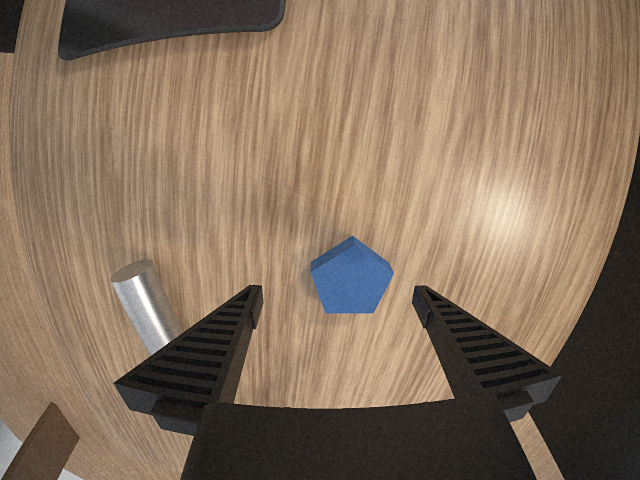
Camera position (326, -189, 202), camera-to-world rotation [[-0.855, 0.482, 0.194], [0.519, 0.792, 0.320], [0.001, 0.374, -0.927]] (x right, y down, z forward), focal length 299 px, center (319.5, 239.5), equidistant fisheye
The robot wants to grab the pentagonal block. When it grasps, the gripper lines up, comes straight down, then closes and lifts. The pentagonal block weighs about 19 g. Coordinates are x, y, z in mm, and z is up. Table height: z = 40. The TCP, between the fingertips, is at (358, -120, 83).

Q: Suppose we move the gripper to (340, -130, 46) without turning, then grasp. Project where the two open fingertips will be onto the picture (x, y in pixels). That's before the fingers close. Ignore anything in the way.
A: (289, 230) and (415, 232)

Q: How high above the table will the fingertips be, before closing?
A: 6 mm

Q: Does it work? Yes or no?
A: No

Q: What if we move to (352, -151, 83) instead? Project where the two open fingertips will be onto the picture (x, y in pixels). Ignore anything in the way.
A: (233, 235) and (398, 237)

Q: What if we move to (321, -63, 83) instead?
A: (383, 339) and (498, 329)
